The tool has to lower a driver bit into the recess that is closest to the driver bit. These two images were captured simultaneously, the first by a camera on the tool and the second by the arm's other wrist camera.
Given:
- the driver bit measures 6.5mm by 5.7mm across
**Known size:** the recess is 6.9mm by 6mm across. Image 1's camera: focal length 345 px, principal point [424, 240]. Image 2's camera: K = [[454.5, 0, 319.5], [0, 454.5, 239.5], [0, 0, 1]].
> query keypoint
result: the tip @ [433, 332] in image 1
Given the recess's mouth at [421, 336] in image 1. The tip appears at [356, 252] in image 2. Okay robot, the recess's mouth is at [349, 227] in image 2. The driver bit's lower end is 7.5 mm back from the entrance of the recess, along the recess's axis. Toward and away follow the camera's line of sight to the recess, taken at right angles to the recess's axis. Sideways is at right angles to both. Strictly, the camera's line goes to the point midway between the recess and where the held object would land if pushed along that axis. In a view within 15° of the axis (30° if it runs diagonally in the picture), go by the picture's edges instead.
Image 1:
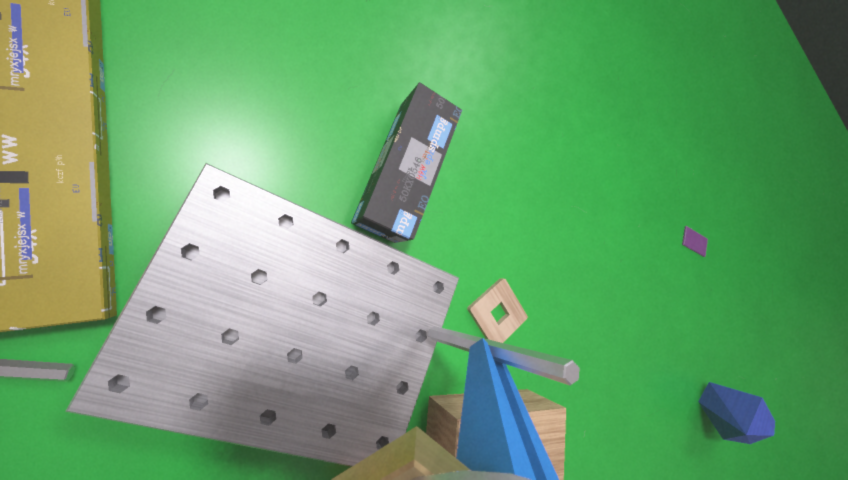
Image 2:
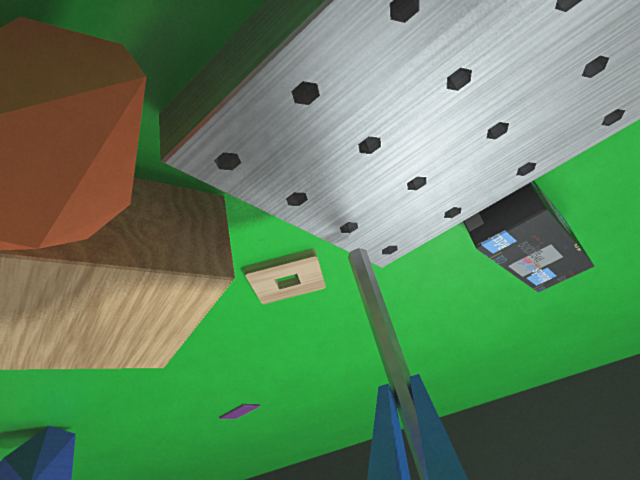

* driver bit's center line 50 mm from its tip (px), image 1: [497, 351]
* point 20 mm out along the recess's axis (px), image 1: [439, 344]
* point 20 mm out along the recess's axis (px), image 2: [365, 280]
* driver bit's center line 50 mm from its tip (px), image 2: [409, 407]
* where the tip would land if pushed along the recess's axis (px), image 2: [350, 234]
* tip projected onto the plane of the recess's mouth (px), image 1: [426, 330]
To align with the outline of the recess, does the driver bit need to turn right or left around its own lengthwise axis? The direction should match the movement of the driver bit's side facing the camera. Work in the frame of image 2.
left
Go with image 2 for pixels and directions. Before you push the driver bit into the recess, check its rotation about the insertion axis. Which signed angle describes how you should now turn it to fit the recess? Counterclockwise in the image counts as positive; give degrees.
+20°
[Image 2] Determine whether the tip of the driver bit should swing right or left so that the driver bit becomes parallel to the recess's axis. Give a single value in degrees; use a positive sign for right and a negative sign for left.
1
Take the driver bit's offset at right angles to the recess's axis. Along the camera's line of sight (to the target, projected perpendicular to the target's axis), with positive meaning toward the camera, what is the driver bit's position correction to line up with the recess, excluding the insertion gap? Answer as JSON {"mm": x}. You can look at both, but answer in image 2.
{"mm": 4.0}
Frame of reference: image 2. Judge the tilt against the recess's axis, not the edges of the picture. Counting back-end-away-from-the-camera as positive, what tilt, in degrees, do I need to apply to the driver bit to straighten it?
-3 degrees
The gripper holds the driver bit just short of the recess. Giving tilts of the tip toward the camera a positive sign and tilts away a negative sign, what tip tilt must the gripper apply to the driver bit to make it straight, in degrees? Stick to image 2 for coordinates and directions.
-3°
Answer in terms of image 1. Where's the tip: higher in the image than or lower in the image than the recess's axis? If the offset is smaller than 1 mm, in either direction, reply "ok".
higher
